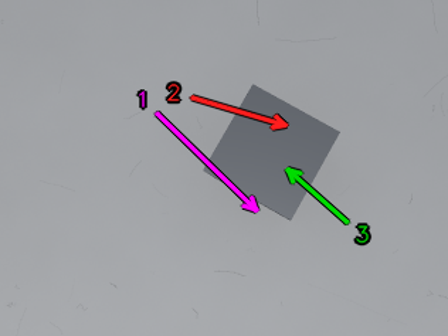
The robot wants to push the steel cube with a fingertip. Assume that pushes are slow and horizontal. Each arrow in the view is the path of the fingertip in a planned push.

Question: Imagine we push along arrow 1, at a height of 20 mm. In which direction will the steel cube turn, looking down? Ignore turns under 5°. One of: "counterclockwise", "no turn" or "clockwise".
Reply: counterclockwise
